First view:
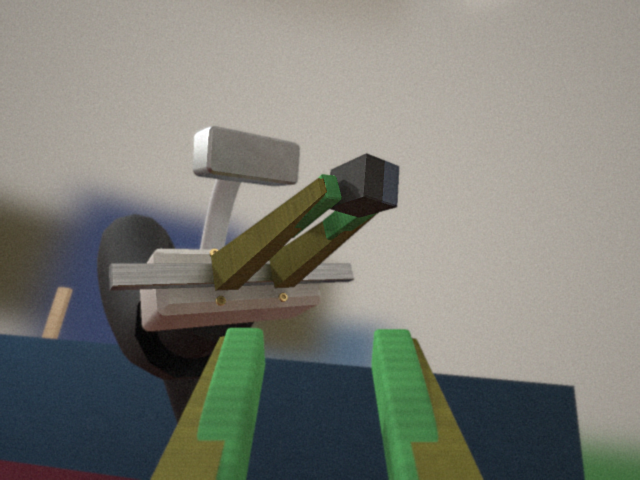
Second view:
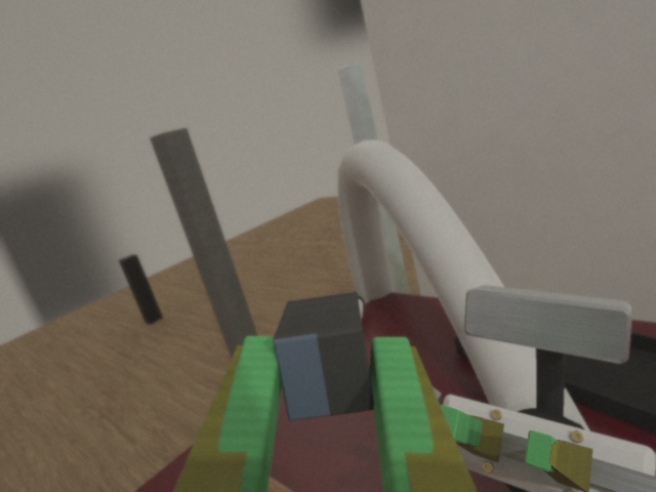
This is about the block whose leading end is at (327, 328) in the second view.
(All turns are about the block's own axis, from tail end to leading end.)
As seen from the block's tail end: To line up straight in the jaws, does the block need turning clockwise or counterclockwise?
clockwise

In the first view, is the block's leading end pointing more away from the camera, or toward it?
toward

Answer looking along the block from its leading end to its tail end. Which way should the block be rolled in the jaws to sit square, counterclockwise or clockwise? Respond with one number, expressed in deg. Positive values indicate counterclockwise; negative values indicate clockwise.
+9
